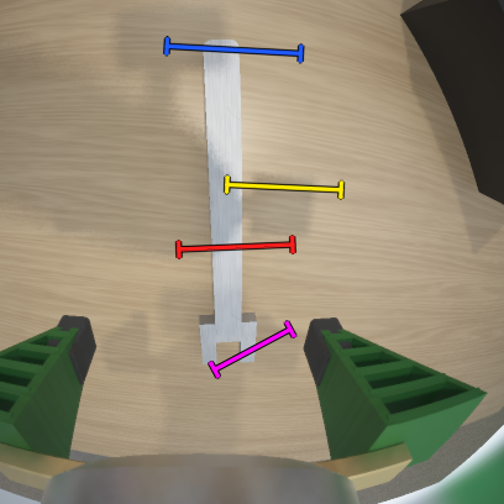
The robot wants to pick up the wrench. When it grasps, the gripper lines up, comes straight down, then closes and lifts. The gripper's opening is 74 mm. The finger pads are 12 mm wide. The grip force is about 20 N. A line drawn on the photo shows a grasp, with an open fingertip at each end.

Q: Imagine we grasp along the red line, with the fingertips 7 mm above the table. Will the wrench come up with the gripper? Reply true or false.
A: true
